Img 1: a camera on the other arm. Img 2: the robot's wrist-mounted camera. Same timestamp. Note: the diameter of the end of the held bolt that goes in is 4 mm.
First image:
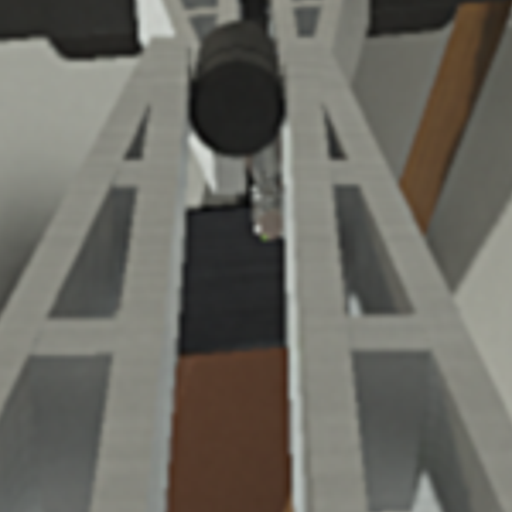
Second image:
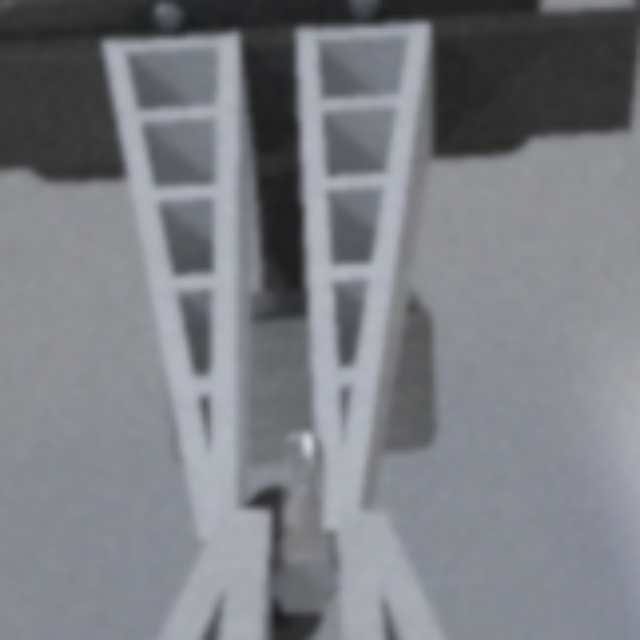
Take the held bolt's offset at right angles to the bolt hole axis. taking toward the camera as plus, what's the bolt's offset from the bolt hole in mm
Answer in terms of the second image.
+21.0 mm
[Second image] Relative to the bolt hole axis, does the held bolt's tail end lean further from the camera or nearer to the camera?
further
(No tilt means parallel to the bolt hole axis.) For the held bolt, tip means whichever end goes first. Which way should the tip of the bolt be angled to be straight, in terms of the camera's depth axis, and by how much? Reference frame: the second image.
Away from the camera, 6°
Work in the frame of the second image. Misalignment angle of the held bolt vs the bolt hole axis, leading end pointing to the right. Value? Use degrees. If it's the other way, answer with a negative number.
0
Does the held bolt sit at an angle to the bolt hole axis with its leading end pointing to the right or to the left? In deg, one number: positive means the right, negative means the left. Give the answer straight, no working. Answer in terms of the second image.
0
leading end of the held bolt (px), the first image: [271, 224]
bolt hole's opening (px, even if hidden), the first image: [237, 61]
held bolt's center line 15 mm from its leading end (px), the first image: [267, 175]
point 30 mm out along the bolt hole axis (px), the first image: [238, 19]
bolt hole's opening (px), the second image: [278, 613]
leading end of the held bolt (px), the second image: [304, 448]
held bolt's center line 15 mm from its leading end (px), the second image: [303, 526]
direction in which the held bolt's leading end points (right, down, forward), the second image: [-0.06, -0.45, 0.89]
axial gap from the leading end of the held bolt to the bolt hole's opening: 1.4 mm
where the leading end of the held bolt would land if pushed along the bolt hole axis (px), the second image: [304, 443]
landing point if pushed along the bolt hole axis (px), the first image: [271, 228]
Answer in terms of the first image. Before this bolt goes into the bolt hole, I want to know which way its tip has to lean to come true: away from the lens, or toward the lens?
Toward the lens
